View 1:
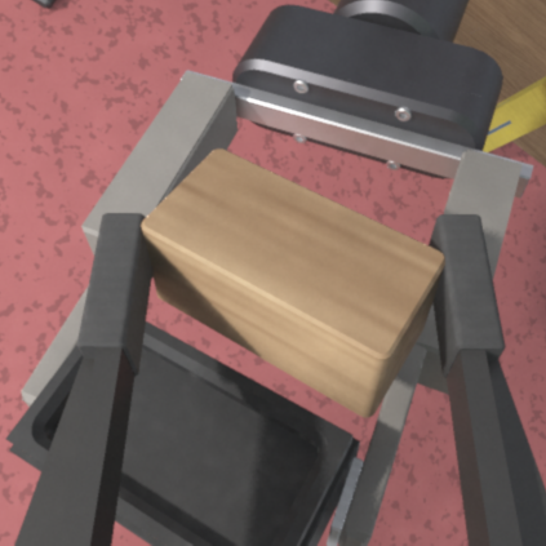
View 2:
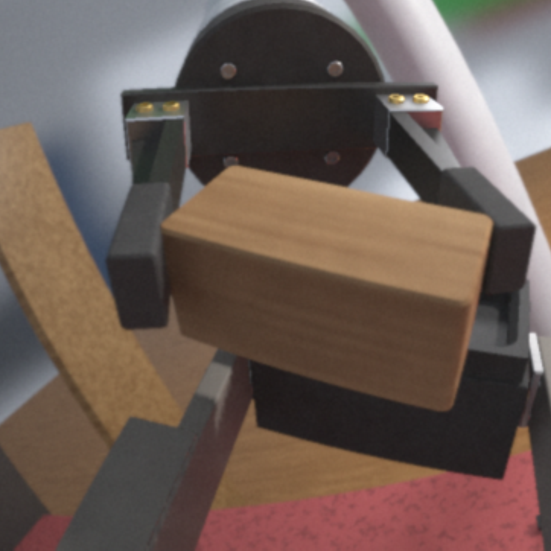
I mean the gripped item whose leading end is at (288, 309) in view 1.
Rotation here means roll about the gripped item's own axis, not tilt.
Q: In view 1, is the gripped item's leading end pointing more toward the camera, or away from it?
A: Away

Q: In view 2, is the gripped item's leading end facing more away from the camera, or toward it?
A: Away

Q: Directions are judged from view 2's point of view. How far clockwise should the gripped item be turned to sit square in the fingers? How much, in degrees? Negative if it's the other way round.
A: -32
